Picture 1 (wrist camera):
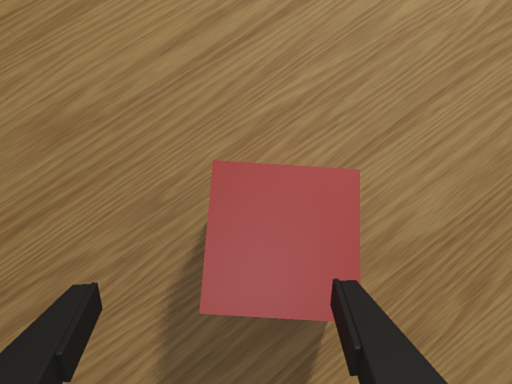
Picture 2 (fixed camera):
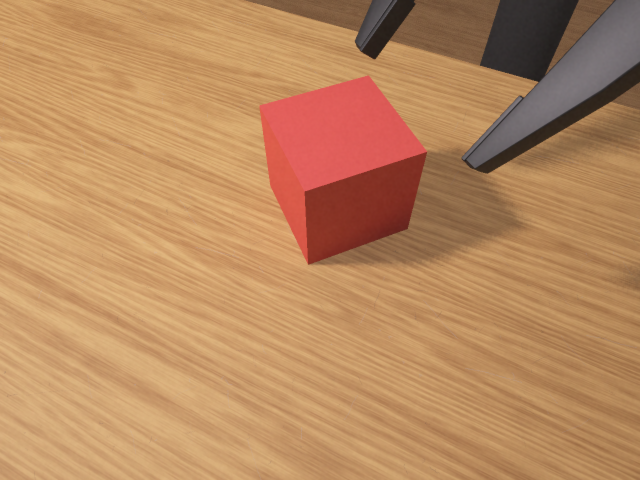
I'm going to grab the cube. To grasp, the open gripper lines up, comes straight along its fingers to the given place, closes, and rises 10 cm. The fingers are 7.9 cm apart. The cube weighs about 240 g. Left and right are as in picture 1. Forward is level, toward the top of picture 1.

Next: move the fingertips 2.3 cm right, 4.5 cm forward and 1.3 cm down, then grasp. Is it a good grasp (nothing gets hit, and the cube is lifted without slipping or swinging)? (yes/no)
no
